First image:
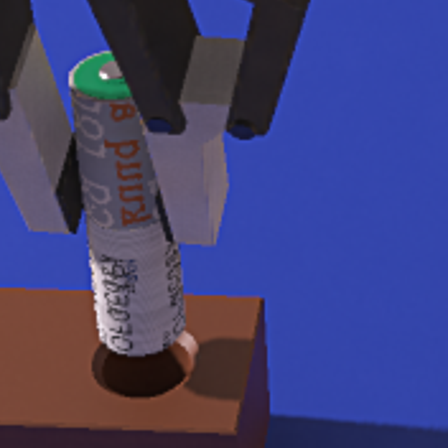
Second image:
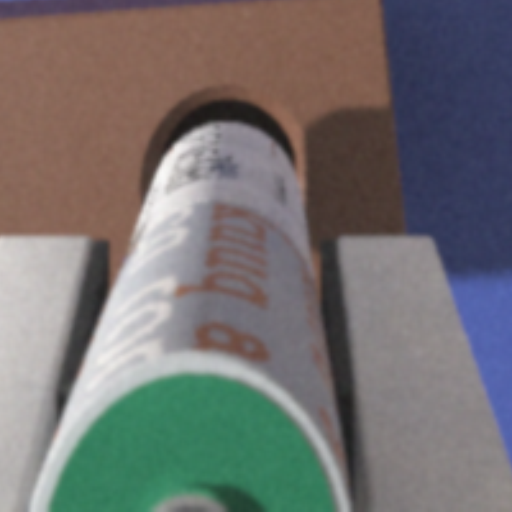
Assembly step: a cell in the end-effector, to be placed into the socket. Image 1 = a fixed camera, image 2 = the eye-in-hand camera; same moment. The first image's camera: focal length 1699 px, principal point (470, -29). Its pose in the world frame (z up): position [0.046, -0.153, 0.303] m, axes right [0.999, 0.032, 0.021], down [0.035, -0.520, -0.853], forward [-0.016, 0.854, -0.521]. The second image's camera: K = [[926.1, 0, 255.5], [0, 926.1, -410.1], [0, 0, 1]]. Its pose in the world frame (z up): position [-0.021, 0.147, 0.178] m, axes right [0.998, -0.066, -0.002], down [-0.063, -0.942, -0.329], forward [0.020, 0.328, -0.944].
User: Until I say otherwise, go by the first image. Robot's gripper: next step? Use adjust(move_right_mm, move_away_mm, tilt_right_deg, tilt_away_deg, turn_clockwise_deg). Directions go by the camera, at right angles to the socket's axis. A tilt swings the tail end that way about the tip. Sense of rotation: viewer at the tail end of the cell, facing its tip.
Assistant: adjust(-0.1, 0.2, 0, 0, 0)
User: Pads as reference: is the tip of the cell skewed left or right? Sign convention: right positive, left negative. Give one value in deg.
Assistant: 0.0
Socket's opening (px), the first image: (145, 359)
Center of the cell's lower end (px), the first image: (142, 326)
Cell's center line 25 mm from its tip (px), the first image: (133, 234)
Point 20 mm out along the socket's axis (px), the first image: (138, 289)
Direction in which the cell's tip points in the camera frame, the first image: [-0.02, 0.86, 0.52]
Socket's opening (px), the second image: (227, 183)
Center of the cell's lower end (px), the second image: (226, 207)
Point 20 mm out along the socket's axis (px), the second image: (222, 232)
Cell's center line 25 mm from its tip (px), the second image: (218, 284)
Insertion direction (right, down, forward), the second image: [0.00, 0.33, 0.94]
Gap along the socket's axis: 10.0 mm
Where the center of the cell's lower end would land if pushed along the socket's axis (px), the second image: (228, 184)
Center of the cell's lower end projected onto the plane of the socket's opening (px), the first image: (146, 360)
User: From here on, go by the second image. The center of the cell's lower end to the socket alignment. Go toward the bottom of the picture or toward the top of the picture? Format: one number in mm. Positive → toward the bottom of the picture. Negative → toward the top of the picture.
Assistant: -0.2
